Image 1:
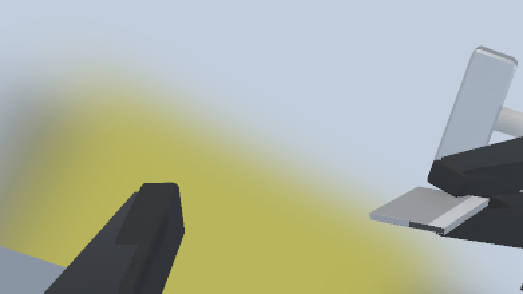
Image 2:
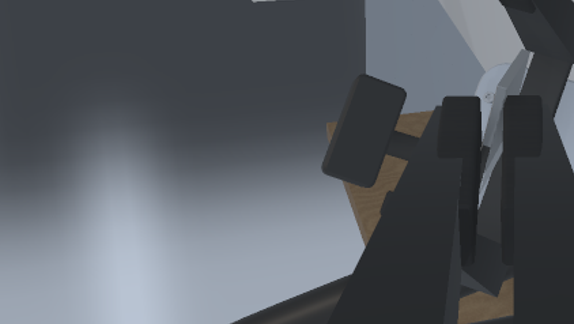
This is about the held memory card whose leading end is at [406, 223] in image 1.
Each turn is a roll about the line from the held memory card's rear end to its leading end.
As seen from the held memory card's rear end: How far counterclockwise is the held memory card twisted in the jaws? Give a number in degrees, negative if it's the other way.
-15
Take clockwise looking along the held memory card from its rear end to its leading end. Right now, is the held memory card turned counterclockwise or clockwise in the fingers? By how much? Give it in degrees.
15° clockwise
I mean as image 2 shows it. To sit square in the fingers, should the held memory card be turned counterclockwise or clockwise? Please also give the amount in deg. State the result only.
15° counterclockwise
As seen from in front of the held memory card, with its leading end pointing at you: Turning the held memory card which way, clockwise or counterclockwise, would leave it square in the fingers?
clockwise
